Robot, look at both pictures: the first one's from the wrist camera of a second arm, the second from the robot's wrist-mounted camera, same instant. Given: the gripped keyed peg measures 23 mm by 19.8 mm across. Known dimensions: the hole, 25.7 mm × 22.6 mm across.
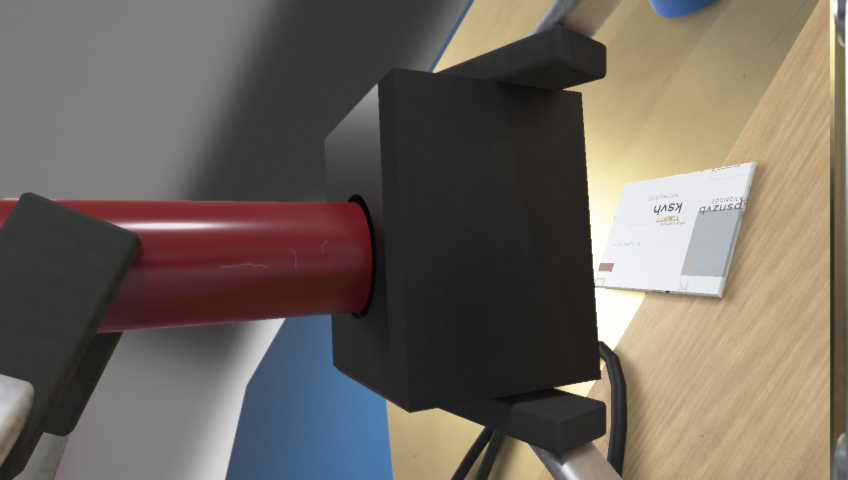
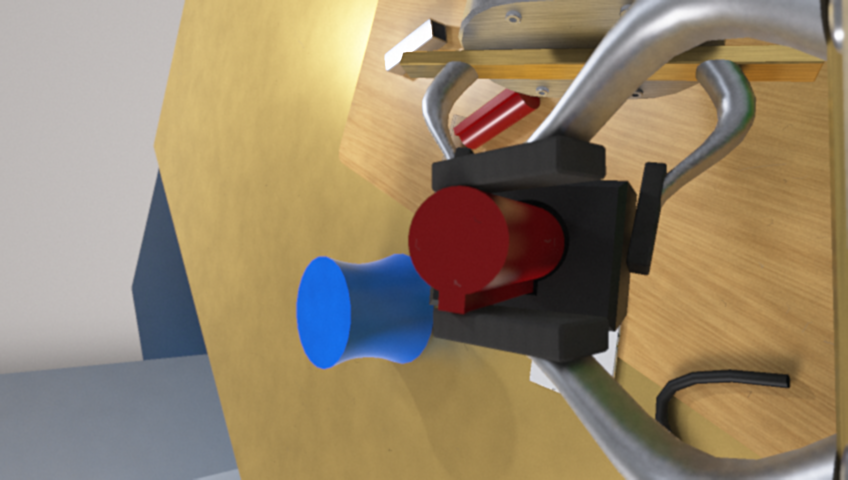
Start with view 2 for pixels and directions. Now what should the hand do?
It's lined up and straight, so push it straight in.
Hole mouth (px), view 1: [355, 256]
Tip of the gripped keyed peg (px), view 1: [354, 257]
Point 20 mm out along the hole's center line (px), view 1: [238, 260]
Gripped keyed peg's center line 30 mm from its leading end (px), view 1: [169, 263]
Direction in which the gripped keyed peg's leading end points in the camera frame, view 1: [0.91, -0.02, 0.42]
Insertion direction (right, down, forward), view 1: [0.91, -0.02, 0.42]
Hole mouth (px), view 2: [526, 241]
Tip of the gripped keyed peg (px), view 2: [526, 242]
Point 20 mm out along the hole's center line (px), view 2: [505, 240]
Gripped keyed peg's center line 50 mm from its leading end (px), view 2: [456, 240]
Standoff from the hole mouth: 0.2 mm
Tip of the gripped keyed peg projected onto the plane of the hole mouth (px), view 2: [527, 242]
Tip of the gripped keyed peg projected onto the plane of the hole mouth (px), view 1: [355, 257]
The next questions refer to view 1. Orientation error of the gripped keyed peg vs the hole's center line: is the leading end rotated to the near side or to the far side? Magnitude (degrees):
0°
